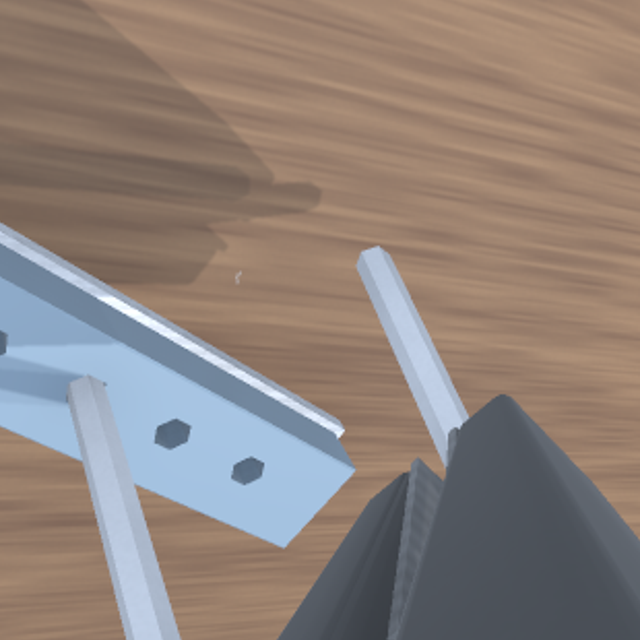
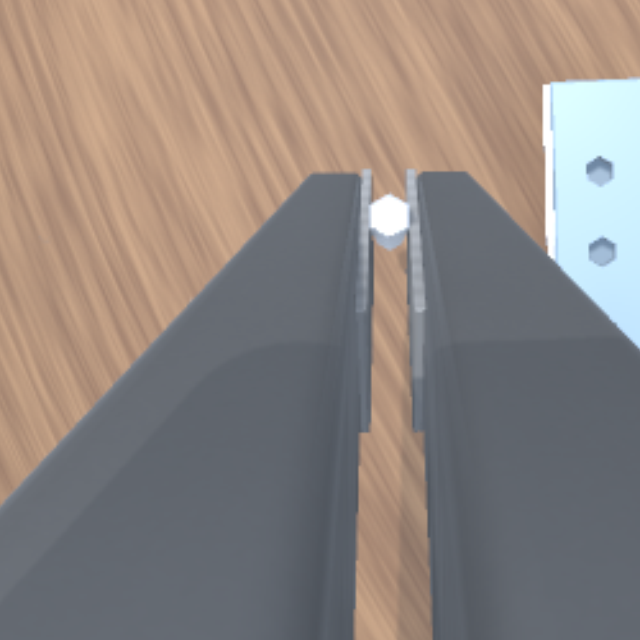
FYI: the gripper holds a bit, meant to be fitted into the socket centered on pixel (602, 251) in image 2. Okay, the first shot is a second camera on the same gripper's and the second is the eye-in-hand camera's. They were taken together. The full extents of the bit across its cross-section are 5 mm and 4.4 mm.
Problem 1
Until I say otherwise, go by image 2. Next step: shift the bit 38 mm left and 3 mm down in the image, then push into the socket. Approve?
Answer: Not yet. That move goes the wrong way. Swing the bit's rear end 10° left and 3° down in the image, pivoting on its leading end. Shift the bit 38 mm right and 3 mm down in the image. Then slide it straight in.
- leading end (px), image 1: [372, 259]
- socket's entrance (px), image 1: [172, 434]
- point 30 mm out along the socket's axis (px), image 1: [225, 577]
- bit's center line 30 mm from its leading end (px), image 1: [441, 407]
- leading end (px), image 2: [389, 236]
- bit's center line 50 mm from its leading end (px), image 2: [389, 221]
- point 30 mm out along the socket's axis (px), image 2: [618, 258]
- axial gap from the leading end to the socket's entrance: 3 mm
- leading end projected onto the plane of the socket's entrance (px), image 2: [392, 236]
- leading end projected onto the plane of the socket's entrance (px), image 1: [365, 251]
